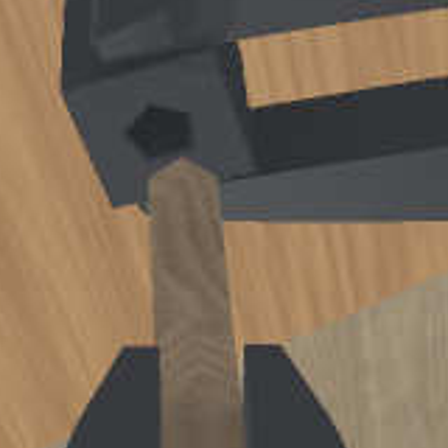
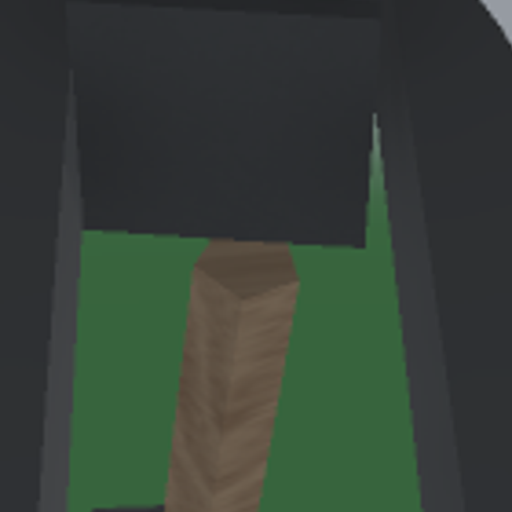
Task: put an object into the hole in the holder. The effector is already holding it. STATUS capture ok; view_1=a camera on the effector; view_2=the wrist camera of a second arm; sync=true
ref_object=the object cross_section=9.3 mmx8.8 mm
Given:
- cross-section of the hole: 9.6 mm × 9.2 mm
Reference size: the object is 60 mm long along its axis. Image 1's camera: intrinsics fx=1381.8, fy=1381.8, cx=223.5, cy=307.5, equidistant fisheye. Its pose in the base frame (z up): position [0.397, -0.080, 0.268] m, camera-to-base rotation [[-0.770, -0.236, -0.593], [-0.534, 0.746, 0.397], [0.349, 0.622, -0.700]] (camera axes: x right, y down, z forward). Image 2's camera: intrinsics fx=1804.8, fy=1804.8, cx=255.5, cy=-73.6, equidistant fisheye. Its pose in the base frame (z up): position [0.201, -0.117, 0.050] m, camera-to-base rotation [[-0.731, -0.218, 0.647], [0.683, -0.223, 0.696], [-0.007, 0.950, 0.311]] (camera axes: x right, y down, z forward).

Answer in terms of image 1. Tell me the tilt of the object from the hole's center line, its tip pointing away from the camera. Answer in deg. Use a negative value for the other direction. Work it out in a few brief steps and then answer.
If it were straight, the object would be seen about 40° from end-on
It's seen about 34° from end-on
Its rear end leans 40 - 34 = 6° closer to the camera, so its tip points farther from the camera
Answer: 6
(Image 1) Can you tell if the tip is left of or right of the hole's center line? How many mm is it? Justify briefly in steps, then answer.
Tip at (182, 187), hole at (161, 133)
Gap along the axis ≈ 10.9 mm
Pushed straight in, it lands at (179, 137)
Its miss has a component of 17.5 px right
Scale that way ≈ 7.11 px/mm
Offset = 17.5 / 7.11 = 2.5 mm
Answer: 2.5 mm right
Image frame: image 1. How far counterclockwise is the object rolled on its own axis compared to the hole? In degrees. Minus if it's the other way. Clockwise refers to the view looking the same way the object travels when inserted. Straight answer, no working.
-17
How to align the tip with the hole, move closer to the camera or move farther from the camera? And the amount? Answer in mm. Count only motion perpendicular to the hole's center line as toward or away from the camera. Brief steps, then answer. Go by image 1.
Image 1: tip at (182, 187), hole at (161, 133)
Image 2: tip at (248, 261), hole at (234, 150)
Let g be the gap along the axis, d the offset away from image 1's camera, and s the offset to the right in image 1
s ≈ 2.5 mm
In image 1 it looks 7.3 mm out along the axis: 0.61 g + 0.79 d - 0.01 s = 7.3
In image 2 it looks 9.7 mm out along the axis: 0.74 g - 0.11 d + 0.66 s = 9.7
Solving: g = 11.0 mm, d = 0.8 mm
Answer: 0.8 mm closer
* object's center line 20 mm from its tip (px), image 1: (189, 278)
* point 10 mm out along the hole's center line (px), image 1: (163, 179)
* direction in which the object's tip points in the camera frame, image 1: [-0.07, -0.63, 0.77]
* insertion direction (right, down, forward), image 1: [-0.07, -0.70, 0.71]
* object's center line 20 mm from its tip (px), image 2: (226, 409)
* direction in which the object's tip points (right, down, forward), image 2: [0.11, -0.82, -0.56]
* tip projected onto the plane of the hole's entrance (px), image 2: (249, 169)
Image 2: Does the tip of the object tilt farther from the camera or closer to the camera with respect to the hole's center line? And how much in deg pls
1 degree farther
